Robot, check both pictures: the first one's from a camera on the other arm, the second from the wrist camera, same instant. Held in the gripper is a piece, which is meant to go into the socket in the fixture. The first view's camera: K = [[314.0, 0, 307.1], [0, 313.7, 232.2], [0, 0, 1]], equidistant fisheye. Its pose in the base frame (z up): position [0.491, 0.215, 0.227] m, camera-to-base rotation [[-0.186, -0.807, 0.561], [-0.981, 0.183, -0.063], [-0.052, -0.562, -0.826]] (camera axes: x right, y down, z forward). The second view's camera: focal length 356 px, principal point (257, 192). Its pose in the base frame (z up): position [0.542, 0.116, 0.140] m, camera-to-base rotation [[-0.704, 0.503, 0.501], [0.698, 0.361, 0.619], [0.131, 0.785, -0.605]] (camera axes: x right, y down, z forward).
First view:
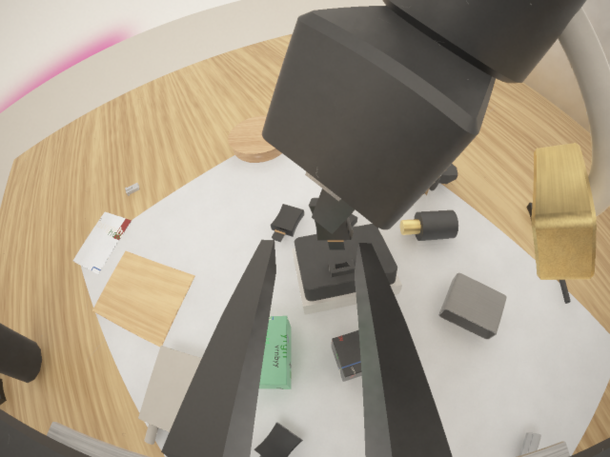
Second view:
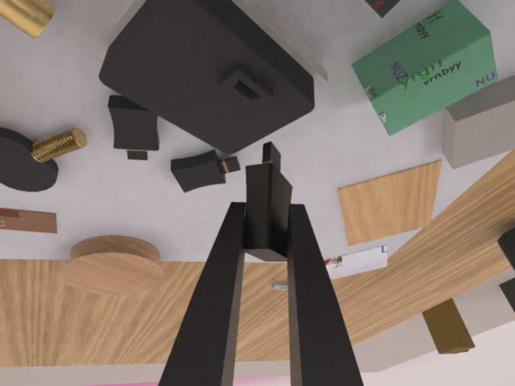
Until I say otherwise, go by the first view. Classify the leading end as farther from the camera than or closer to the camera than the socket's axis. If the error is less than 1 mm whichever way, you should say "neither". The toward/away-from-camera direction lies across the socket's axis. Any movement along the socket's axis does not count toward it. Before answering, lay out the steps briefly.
The first view: leading end at (337, 248), socket at (341, 265)
The second view: leading end at (271, 148), socket at (246, 91)
Let g be the gap along the axis, d the offset away from the first view's camera, and s the offset to the right in the first view
s ≈ -2.2 mm
In the first view it looks 10.6 mm out along the axis: 0.67 g + 0.74 d + 0.01 s = 10.6
In the second view it looks 9.7 mm across the axis (right is positive): -0.8 d - 0.6 s = 9.7
Solving: g = 27.4 mm, d = -10.5 mm
Answer: Closer

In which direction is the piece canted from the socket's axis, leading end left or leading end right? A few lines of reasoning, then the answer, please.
Leading end at (337, 248)
10 mm back along its center line: (335, 236)
If it were straight, that would be at (337, 236)
The difference has a component of 2.0 px left
At about 1.65 px/mm, that's 2.0 / 1.65 = 1.2 mm
Its rear end leans asin(1.2 / 10) = 7° that way, so its leading end points right
Answer: Right

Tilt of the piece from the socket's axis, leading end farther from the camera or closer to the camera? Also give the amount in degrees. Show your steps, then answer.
If it were straight, the piece would be seen about 45° from end-on
It's seen about 50° from end-on
Its rear end leans 50 - 45 = 5° farther from the camera, so its leading end points closer to the camera
Answer: Closer, 5°

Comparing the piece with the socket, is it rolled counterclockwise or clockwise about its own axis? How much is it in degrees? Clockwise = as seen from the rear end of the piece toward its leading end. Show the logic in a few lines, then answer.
Across its leading end, its midline runs from (330, 248) to (344, 248)
Matched to the socket, that would run from (330, 250) to (344, 246)
So it's rolled about 23° clockwise
Answer: Clockwise, 23°

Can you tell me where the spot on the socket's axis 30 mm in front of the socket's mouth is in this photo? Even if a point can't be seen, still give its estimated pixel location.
(340, 234)

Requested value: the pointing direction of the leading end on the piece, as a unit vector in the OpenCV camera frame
[0.21, 0.78, 0.59]

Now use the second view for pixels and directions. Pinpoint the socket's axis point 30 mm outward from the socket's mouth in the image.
(241, 159)

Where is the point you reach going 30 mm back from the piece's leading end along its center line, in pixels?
(268, 238)

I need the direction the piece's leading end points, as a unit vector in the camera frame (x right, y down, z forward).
[0.05, -0.94, 0.33]

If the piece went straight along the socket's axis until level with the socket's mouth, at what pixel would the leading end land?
(273, 85)

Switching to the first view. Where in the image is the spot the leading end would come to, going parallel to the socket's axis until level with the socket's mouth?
(338, 276)
